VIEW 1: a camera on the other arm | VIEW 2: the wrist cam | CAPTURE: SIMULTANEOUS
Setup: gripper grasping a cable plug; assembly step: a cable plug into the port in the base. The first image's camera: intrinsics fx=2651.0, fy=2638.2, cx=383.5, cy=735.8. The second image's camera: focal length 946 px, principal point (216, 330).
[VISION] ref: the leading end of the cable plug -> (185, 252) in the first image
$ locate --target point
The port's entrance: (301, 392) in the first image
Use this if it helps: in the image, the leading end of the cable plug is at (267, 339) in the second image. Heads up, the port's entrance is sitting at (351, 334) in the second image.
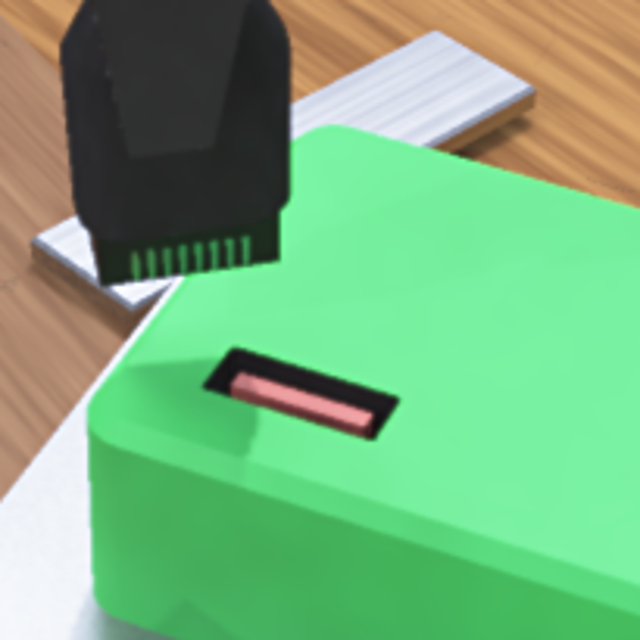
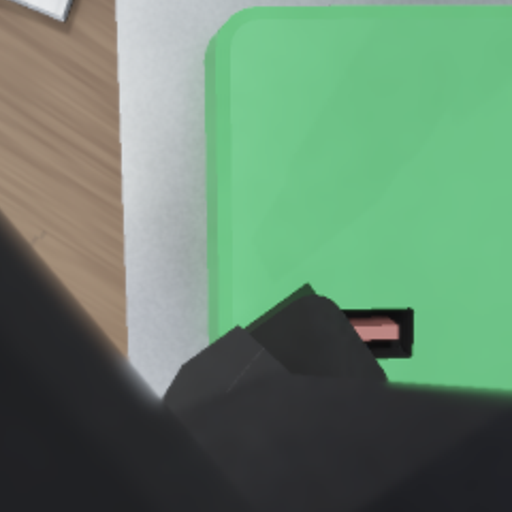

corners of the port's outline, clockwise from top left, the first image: (232, 344), (403, 397), (374, 443), (199, 388)
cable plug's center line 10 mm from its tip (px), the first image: (181, 169)
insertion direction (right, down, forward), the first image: [-0.06, 0.68, 0.73]
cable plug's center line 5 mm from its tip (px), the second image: (273, 353)
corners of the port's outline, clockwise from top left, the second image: (288, 311), (414, 307), (412, 358), (288, 362)
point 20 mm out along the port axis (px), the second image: (388, 373)
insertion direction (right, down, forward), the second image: [-0.08, -0.22, 0.97]
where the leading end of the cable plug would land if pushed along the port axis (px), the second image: (257, 322)
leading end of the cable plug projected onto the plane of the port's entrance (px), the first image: (184, 340)
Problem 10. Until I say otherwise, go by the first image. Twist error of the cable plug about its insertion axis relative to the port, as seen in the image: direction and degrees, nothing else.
counterclockwise 36°
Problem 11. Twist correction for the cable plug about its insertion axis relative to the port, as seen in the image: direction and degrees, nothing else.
clockwise 36°
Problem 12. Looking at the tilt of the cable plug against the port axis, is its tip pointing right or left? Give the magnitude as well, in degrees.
right, 2°
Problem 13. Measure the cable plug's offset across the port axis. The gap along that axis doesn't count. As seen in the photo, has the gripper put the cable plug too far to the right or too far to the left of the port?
It has put it too far to the left.
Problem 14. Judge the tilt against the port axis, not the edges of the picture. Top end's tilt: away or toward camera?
toward
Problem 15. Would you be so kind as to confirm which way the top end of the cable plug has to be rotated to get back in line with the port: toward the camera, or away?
Away
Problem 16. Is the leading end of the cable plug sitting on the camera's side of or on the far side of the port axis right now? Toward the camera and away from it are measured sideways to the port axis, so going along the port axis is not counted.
far side
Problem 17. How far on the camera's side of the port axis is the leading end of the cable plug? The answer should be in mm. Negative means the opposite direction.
-7.1
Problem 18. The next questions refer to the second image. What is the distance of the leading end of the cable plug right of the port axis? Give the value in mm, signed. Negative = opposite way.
-12.9
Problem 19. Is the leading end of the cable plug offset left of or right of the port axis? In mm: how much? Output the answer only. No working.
left, 12.9 mm
